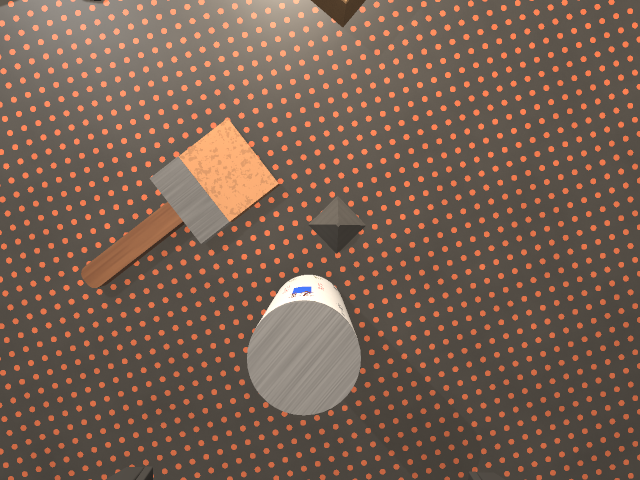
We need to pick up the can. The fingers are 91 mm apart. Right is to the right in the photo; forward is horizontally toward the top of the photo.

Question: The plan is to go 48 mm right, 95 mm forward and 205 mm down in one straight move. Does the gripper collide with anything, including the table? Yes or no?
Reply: No
